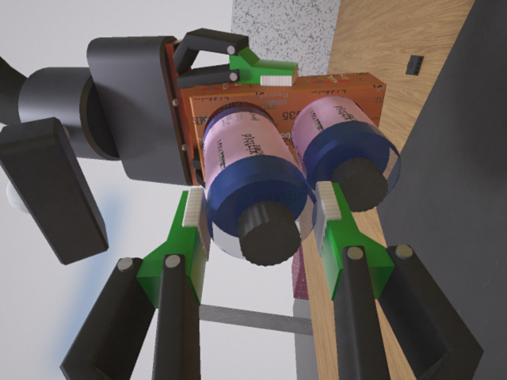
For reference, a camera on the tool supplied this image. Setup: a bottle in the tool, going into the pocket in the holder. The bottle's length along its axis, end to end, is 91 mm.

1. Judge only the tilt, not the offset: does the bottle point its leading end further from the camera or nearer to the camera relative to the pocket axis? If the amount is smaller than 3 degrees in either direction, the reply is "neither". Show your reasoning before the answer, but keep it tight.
If it were straight, the bottle would be seen about 25° from end-on
It's seen about 25° from end-on
Its tail end leans 25 - 25 = 0°
Answer: neither
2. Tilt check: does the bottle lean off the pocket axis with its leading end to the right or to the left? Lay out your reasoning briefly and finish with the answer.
Leading end at [240, 141]
50 mm back along its center line: [253, 184]
If it were straight, that would be at [238, 186]
The difference has a component of 14.6 px to the right
At about 2.1 px/mm, that's 14.6 / 2.1 = 7.0 mm
Its tail end leans asin(7.0 / 50) = 8° that way, so its leading end points to the left
Answer: left
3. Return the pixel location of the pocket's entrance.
[241, 138]
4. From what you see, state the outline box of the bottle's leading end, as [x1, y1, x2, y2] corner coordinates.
[206, 108, 273, 170]
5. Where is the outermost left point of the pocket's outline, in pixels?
[203, 136]
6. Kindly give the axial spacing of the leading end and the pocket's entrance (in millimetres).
4.1 mm
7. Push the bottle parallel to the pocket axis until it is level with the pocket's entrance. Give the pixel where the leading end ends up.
[240, 138]
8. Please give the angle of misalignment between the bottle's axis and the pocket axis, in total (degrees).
8 degrees
